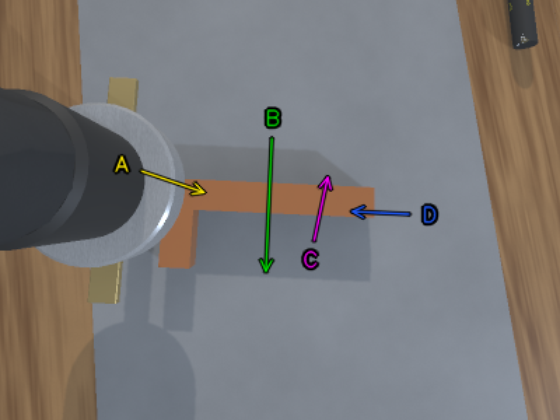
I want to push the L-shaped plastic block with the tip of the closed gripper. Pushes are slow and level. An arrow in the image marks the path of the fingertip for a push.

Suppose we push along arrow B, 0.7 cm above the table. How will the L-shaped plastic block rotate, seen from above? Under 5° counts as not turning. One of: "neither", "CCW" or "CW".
CW
